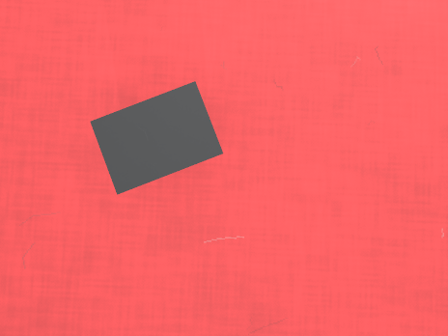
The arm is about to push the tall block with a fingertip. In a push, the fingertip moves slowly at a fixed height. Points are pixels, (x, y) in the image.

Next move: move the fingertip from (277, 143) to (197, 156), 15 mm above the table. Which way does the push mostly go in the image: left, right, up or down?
left

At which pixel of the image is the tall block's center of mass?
(163, 137)

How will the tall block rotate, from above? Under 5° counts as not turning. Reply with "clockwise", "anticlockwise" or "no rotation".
clockwise
